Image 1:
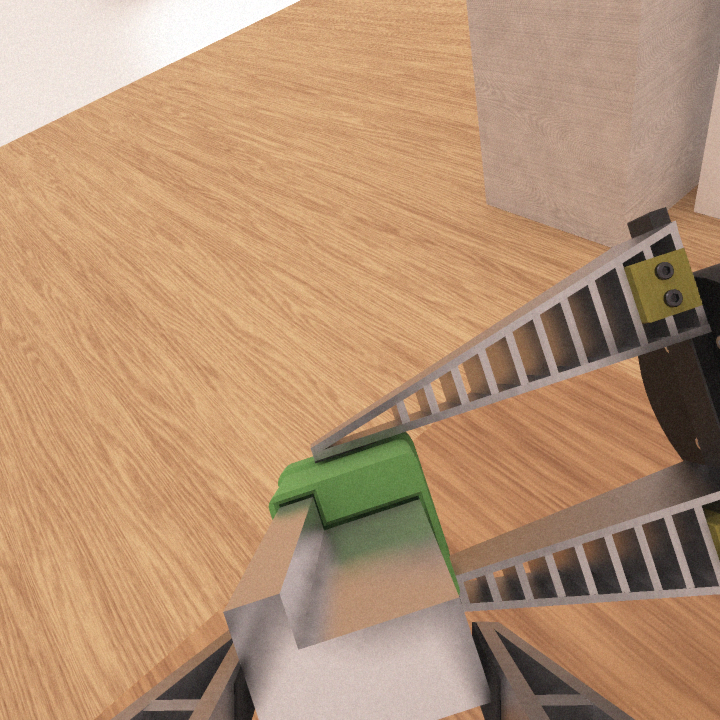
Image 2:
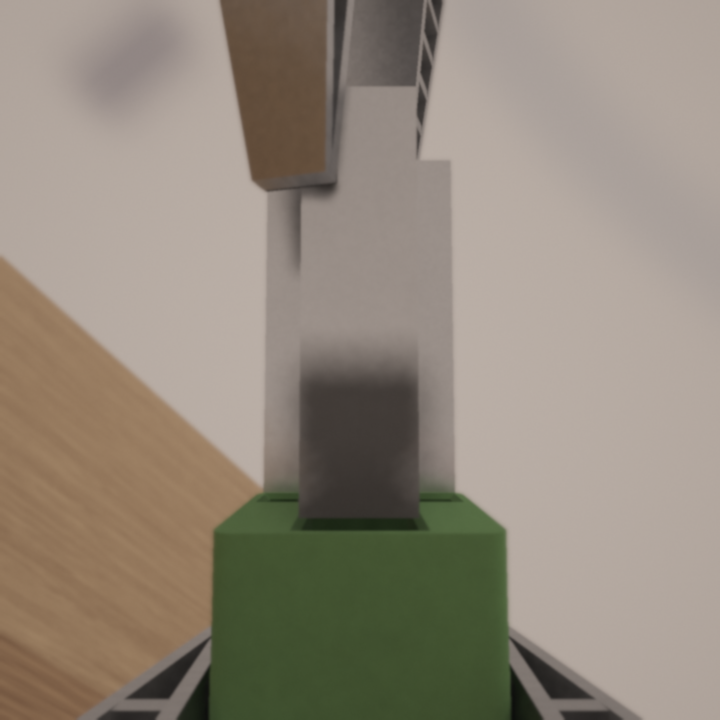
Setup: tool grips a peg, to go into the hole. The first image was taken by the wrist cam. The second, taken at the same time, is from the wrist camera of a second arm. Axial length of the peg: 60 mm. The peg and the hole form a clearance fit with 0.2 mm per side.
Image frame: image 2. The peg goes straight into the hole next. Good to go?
Yes. It's lined up and straight, so guide it straight in.
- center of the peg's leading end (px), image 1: [365, 551]
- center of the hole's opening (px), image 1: [364, 549]
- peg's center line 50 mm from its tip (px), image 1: [367, 650]
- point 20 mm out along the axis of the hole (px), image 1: [364, 578]
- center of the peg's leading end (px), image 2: [359, 499]
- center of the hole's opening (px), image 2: [360, 508]
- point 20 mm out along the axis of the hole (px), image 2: [360, 385]
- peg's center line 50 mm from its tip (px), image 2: [359, 198]
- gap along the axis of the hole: 1.5 mm
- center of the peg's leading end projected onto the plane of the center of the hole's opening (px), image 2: [359, 508]
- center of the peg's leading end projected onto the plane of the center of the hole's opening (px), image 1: [365, 549]
